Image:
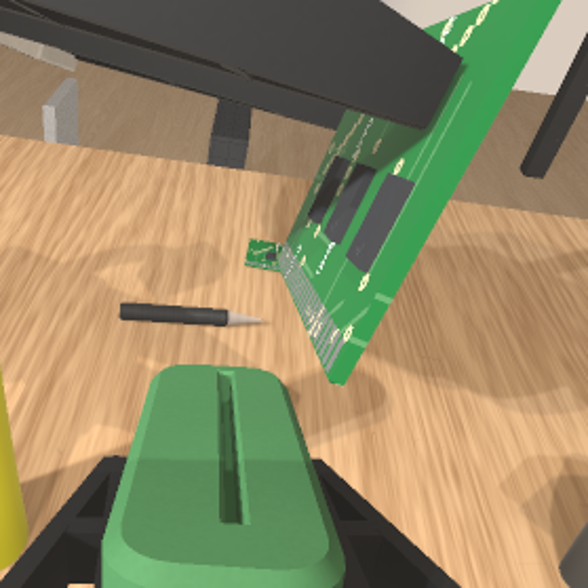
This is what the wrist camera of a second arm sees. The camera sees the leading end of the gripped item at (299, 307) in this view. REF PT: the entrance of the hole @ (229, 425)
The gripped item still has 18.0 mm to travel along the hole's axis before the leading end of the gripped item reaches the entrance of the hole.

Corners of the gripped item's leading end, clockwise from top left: (276, 263), (284, 267), (341, 385), (326, 379)
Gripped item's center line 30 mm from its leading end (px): (418, 67)
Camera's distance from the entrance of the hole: 8.9 cm
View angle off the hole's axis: 67 deg
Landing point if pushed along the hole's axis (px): (285, 430)

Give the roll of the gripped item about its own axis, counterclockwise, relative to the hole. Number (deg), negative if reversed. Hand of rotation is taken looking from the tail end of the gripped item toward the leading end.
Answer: +1

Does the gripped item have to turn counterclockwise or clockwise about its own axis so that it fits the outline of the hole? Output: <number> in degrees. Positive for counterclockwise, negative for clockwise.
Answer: -1

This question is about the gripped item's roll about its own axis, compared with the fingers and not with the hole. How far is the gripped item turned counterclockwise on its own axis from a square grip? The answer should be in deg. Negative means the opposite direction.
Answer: +11

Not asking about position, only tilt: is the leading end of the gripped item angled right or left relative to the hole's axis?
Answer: Left

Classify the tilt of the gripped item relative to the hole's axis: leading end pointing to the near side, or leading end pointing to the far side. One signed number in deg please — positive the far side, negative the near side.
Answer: +3
